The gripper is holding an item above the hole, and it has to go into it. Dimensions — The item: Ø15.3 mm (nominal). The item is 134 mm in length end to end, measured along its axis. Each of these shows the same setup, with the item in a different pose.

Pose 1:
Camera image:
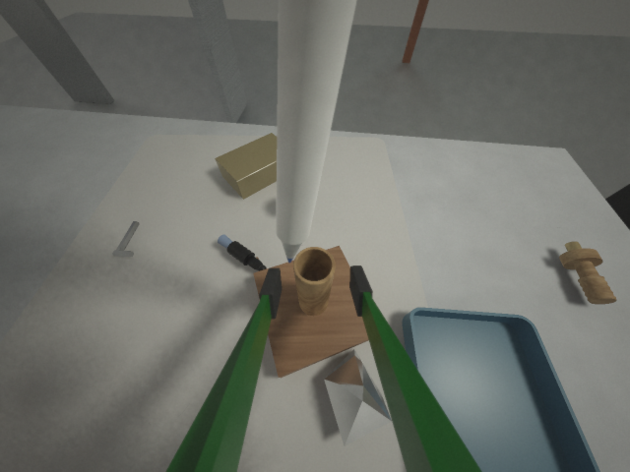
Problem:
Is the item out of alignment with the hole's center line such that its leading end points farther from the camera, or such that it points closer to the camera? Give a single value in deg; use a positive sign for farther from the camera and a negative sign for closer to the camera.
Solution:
-3.9
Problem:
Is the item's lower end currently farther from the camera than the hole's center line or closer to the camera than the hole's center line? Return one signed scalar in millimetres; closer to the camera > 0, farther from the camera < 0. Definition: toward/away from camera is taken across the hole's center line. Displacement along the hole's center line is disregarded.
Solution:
0.0
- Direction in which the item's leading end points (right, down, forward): [-0.14, 0.61, 0.78]

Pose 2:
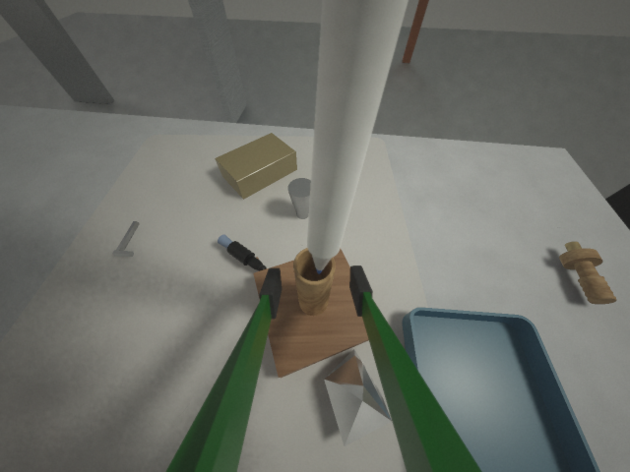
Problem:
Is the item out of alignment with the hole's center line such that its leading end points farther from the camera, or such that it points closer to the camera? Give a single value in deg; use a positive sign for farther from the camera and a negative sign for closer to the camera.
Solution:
-4.6
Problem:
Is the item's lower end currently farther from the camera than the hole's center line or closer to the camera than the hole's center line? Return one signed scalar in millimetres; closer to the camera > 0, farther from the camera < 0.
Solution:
6.1
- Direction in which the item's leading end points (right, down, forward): [-0.06, 0.61, 0.79]

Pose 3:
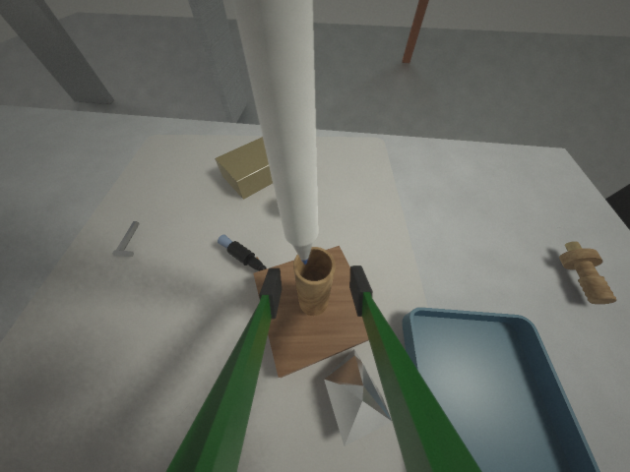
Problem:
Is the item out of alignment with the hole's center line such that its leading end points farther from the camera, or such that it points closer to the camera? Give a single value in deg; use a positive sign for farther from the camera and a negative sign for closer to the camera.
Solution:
-4.8
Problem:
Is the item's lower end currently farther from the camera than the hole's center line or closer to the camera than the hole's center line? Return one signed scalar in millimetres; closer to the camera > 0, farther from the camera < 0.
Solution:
2.6
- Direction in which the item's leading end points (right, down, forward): [0.04, 0.61, 0.79]

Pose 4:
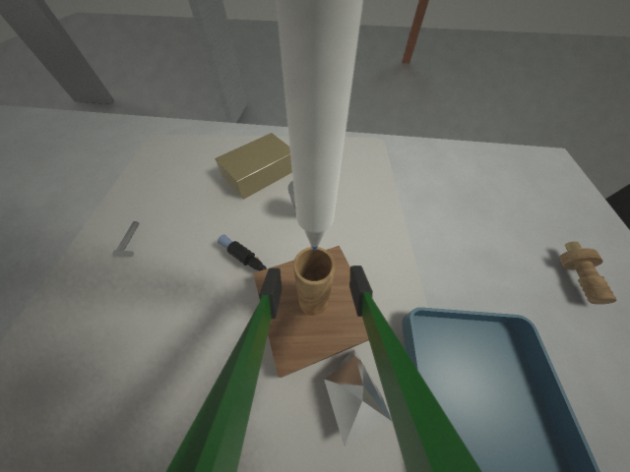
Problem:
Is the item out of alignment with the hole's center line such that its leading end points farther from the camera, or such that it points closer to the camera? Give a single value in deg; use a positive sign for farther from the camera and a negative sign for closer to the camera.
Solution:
0.0
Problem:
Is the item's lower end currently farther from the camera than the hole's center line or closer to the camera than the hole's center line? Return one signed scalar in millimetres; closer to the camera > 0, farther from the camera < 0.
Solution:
0.0
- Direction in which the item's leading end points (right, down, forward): [0.00, 0.55, 0.84]

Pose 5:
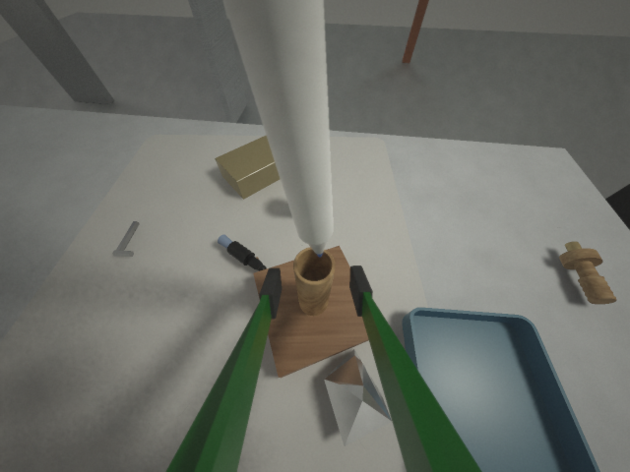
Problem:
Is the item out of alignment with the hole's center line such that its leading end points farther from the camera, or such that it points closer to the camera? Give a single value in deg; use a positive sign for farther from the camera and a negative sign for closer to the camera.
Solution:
3.3
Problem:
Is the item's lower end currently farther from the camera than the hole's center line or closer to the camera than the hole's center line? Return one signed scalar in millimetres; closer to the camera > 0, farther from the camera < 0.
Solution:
1.3
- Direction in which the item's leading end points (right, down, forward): [0.10, 0.50, 0.86]

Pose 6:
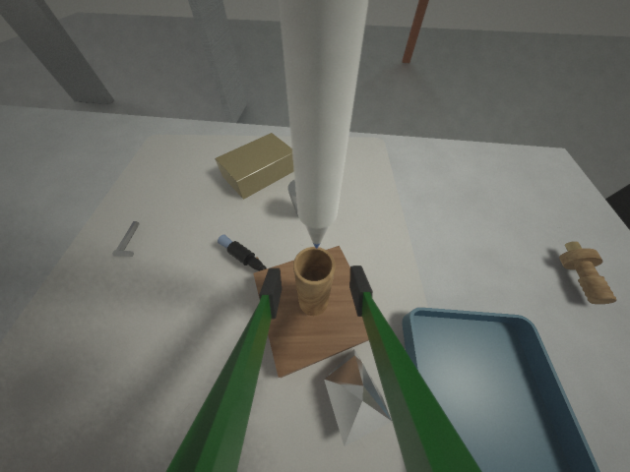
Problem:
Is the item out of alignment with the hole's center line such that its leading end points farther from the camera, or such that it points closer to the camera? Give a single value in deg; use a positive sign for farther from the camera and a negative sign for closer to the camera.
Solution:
0.1
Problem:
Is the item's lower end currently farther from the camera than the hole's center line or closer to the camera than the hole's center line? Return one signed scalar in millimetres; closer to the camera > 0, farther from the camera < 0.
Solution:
1.4
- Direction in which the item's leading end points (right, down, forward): [0.00, 0.54, 0.84]

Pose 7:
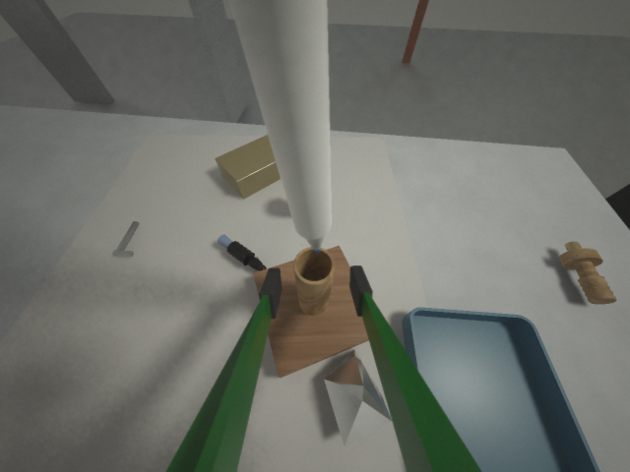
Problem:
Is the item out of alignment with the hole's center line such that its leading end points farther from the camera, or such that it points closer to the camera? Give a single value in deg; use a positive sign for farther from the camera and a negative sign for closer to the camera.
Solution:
3.0
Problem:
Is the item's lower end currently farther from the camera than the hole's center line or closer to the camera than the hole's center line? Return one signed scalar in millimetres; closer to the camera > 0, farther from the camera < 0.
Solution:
0.8
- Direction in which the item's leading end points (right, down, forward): [0.08, 0.50, 0.86]

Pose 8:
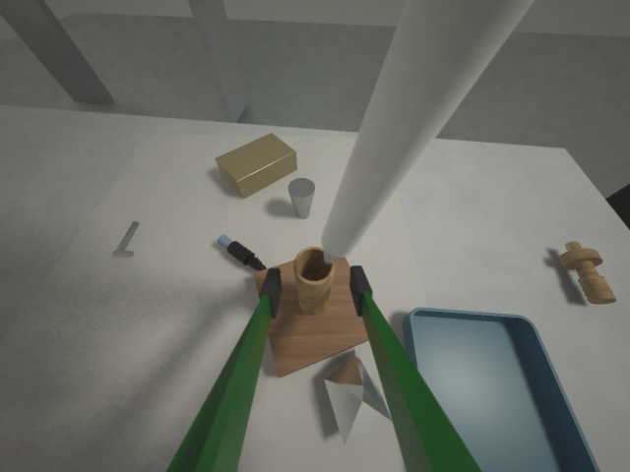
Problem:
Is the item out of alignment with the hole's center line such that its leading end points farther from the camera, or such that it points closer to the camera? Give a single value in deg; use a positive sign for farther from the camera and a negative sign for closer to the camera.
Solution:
4.2
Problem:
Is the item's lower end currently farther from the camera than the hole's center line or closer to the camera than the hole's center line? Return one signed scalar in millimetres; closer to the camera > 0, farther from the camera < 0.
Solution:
3.3
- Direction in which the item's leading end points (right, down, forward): [-0.14, 0.47, 0.87]
